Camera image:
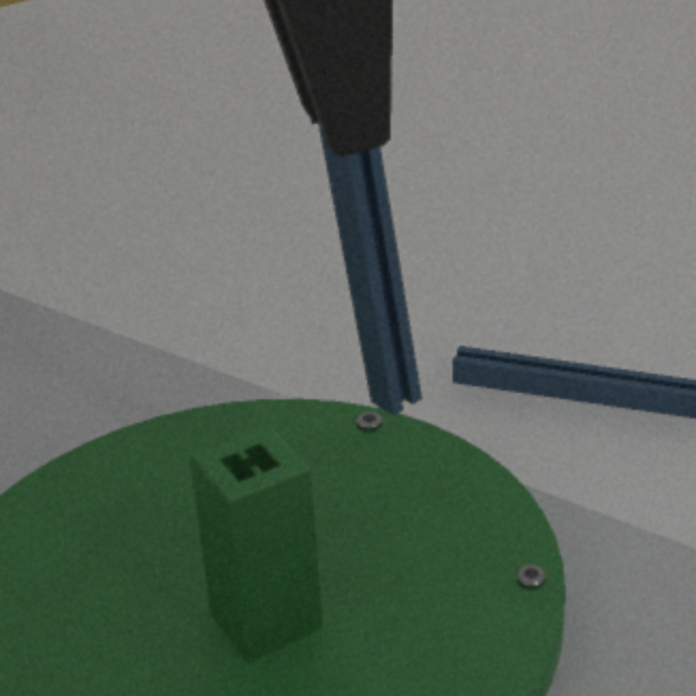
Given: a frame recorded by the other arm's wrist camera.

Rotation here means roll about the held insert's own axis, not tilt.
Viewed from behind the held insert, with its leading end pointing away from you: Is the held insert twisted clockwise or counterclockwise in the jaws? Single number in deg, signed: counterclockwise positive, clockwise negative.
20
